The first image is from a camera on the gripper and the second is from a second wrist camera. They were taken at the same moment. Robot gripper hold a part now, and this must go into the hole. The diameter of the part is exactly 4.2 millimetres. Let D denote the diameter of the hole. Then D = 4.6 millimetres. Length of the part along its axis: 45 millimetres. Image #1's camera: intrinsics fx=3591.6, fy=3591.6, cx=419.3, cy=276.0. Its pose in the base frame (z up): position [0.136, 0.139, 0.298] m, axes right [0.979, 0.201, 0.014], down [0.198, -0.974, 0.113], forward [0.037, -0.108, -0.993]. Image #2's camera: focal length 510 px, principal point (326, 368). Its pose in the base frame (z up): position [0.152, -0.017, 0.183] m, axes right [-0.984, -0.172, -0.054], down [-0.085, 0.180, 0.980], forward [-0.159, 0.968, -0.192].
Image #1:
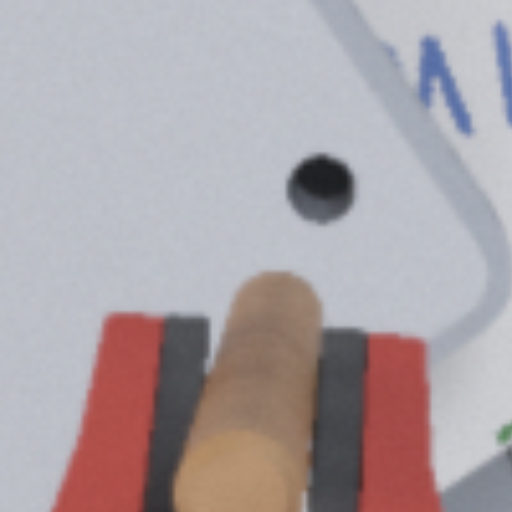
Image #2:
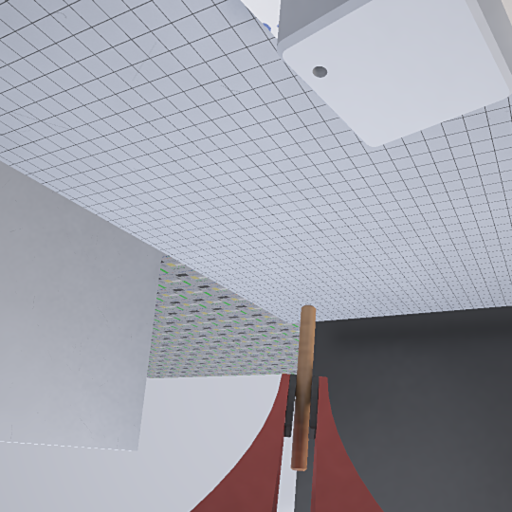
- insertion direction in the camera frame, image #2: [0.05, -0.98, 0.19]
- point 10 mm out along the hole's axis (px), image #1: (319, 203)
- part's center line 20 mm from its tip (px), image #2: (304, 377)
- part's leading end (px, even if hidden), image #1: (276, 315)
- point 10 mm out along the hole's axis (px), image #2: (318, 100)

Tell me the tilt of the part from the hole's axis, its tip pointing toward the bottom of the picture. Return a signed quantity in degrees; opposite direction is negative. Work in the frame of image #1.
0
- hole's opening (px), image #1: (321, 189)

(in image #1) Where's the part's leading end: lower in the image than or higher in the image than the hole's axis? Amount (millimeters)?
higher, 1 mm

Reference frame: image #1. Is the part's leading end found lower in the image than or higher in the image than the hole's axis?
higher
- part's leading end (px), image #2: (308, 306)
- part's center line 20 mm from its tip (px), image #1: (262, 382)
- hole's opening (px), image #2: (319, 71)
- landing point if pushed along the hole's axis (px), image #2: (323, 74)
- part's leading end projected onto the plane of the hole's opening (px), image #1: (305, 173)

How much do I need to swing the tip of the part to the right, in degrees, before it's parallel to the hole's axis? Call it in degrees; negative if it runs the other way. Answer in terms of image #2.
0

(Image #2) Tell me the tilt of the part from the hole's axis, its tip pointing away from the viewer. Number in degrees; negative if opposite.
0
